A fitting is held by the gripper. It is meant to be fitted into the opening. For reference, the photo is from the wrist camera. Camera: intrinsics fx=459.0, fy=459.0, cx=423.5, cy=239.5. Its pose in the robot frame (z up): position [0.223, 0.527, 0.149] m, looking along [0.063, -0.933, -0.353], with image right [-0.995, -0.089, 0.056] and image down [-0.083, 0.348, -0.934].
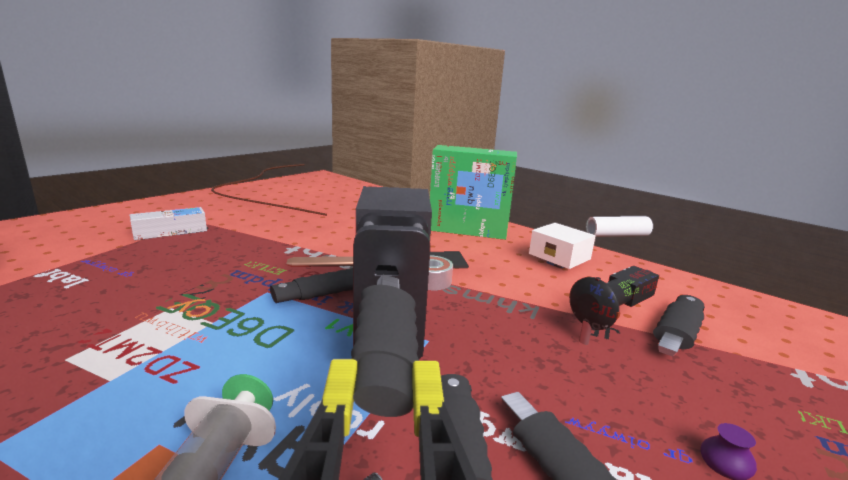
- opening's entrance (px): x=386, y=270
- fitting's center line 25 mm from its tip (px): x=388, y=307
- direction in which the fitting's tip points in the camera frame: [-0.05, -0.34, 0.94]
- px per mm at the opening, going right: 2.2
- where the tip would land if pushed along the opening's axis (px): x=389, y=274
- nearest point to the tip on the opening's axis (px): x=386, y=276

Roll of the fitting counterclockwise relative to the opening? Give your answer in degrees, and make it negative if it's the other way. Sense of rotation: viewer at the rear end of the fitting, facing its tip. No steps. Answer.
-14.5

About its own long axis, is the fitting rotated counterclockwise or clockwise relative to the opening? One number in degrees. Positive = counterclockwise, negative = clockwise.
-14.5

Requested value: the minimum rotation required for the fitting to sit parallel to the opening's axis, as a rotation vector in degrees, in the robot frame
[-1, 0, -1]

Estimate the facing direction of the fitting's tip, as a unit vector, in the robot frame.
[0.14, -0.99, -0.01]

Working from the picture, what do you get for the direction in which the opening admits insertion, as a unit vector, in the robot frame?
[0.13, -0.99, 0.00]

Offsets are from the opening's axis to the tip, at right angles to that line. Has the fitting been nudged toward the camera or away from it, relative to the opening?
Away from it

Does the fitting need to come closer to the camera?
Yes.

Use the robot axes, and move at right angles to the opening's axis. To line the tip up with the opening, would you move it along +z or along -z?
+z

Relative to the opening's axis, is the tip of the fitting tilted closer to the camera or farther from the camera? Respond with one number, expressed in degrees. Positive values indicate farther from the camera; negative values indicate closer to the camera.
0.7

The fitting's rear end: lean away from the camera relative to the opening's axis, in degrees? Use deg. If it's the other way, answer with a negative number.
-0.7
